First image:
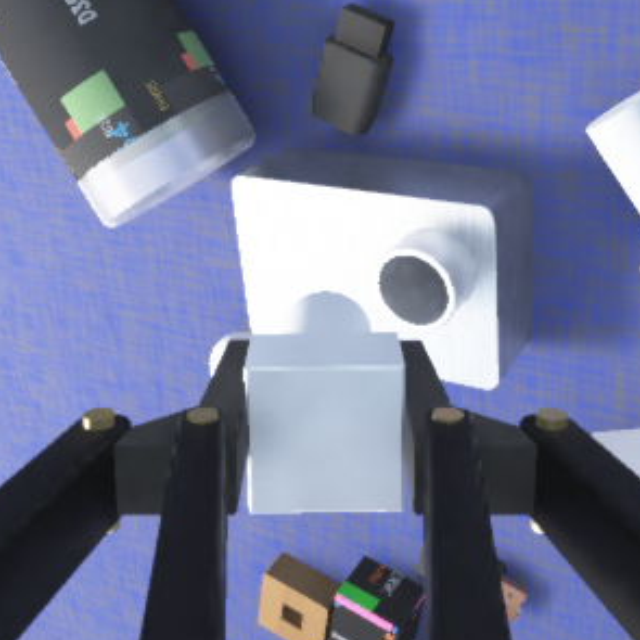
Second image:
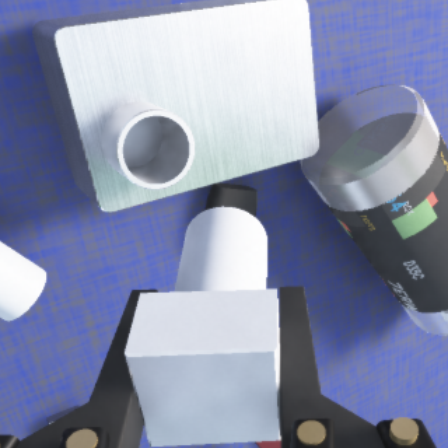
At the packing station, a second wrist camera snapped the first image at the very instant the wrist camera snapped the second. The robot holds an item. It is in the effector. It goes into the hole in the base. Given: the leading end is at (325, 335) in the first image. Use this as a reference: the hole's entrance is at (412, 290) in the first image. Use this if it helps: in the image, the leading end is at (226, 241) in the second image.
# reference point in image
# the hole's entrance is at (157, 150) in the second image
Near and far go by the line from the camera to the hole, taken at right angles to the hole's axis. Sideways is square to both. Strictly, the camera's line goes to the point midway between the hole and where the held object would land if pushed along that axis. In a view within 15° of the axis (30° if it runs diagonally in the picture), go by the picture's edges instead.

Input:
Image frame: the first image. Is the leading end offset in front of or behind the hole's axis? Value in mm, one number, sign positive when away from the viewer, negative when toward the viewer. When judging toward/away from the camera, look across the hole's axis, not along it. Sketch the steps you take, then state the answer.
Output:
The first image: leading end at (325, 335), hole at (412, 290)
The second image: leading end at (226, 241), hole at (157, 150)
Let g be the gap along the axis, d the offset away from the first image's camera, and s the offset downward in the first image
s ≈ -6.3 mm
In the first image it looks 19.8 mm out along the axis: 0.61 g + 0.79 d + 0.02 s = 19.8
In the second image it looks 10.7 mm across the axis (down is positive): -1.0 d - 0.02 s = 10.7
Solving: g = 46.4 mm, d = -10.6 mm
Final answer: -10.6
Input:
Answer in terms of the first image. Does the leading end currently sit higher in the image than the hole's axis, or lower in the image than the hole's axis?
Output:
higher
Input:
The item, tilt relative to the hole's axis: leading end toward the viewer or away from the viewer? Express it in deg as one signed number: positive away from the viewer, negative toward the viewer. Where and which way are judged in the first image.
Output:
30
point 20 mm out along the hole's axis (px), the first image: (376, 326)
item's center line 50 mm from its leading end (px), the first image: (325, 440)
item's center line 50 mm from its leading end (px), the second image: (209, 399)
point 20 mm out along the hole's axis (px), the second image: (184, 166)
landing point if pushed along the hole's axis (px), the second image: (157, 191)
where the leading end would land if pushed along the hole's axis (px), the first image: (419, 249)
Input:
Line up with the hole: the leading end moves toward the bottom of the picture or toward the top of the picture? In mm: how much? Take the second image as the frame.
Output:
up, 12.2 mm
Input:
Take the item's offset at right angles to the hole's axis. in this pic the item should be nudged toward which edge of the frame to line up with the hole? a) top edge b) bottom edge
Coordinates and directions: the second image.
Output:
a
